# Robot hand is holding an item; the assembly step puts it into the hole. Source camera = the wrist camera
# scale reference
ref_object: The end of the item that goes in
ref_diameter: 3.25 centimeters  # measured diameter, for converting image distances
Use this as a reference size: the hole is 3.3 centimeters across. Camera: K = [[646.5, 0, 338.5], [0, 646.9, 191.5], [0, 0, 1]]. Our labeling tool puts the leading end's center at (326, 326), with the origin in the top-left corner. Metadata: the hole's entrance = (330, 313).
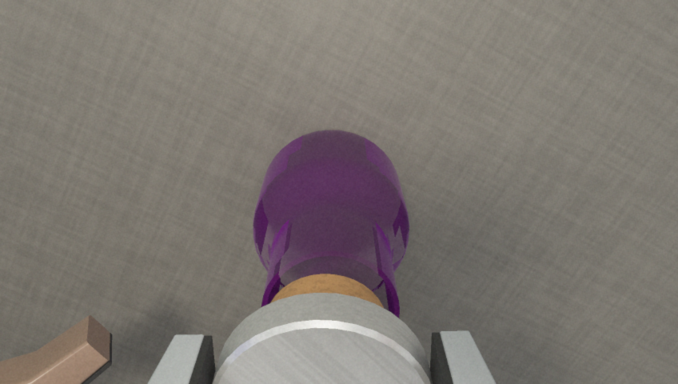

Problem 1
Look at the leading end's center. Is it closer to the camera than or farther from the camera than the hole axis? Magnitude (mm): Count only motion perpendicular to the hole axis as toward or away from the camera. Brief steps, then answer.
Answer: Leading end at (326, 326), hole at (330, 313)
Gap along the axis ≈ 10.4 mm
Pushed straight in, it lands at (326, 303)
Its miss has a component of 9.8 px closer to the camera
Scale that way ≈ 3.35 px/mm
Offset = 9.8 / 3.35 = 2.9 mm
Answer: closer, 2.9 mm
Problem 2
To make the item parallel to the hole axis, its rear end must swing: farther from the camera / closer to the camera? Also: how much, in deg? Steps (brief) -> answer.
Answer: Leading end at (326, 326)
10 mm back along its center line: (324, 353)
If it were straight, that would be at (325, 351)
The difference has a component of 1.8 px farther from the camera
At about 3.69 px/mm, that's 1.8 / 3.69 = 0.5 mm
Its rear end leans asin(0.5 / 10) = 3° that way, so its leading end points closer to the camera
Answer: closer, 3°
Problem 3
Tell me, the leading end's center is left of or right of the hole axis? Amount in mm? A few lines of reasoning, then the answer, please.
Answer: Leading end at (326, 326), hole at (330, 313)
Gap along the axis ≈ 10.4 mm
Pushed straight in, it lands at (326, 303)
Its miss has a component of 4.0 px left
Scale that way ≈ 3.9 px/mm
Offset = 4.0 / 3.9 = 1.0 mm
Answer: left, 1.0 mm
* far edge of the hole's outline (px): (329, 365)
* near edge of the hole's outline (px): (331, 256)
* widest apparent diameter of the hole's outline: 128 px
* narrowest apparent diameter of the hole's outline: 109 px
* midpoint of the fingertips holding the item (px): (323, 375)
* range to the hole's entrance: 16.9 cm
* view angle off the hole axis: 33°
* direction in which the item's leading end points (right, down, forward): [0.01, -0.42, 0.91]
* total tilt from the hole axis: 3°
